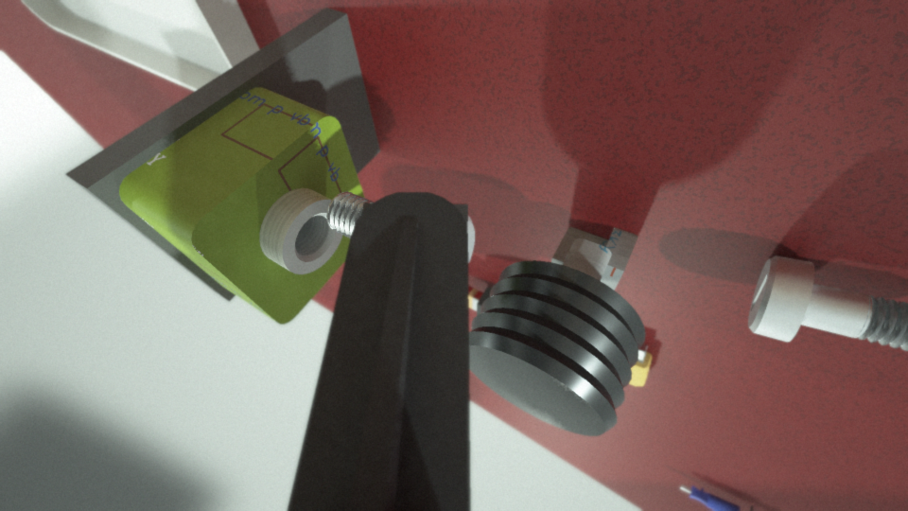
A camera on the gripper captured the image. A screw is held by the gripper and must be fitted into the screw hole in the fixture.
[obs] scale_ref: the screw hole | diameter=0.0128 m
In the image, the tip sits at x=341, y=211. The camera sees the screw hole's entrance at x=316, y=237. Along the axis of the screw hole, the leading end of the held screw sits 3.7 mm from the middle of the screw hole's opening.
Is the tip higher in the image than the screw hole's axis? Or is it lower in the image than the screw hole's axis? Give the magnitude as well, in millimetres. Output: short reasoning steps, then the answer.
Tip at x=341, y=211, screw hole at x=316, y=237
Gap along the axis ≈ 3.7 mm
Pushed straight in, it lands at x=332, y=206
Its miss has a component of 35.1 px up in the image
Scale that way ≈ 3.5 px/mm
Offset = 35.1 / 3.5 = 10.0 mm
Final answer: Higher, 10.0 mm

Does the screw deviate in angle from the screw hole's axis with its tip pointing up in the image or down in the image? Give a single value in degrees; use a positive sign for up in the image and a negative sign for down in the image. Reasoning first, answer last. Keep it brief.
Tip at x=341, y=211
10 mm back along its center line: x=367, y=222
If it were straight, that would be at x=369, y=225
The difference has a component of 1.4 px up in the image
At about 3.65 px/mm, that's 1.4 / 3.65 = 0.4 mm
Its back end leans asin(0.4 / 10) = 2° that way, so its tip points down in the image
Final answer: -2

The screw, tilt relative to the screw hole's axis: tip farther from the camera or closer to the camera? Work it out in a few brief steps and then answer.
Tip at x=341, y=211
10 mm back along its center line: x=367, y=222
If it were straight, that would be at x=369, y=225
The difference has a component of 2.7 px closer to the camera
At about 1.92 px/mm, that's 2.7 / 1.92 = 1.4 mm
Its back end leans asin(1.4 / 10) = 8° that way, so its tip points farther from the camera
Final answer: Farther
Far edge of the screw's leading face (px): x=353, y=218
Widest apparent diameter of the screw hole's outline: 45 px
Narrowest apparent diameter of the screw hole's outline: 28 px
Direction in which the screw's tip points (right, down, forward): [-0.84, -0.36, 0.42]
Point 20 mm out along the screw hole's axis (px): x=371, y=268
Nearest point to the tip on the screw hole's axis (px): x=326, y=243
